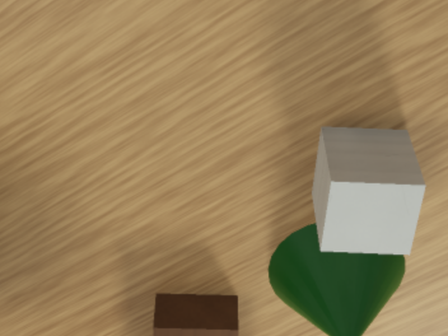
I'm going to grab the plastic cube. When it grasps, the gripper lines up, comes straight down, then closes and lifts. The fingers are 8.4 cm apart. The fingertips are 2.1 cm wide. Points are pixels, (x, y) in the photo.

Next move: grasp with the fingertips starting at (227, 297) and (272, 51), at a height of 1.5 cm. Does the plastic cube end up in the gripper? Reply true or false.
false
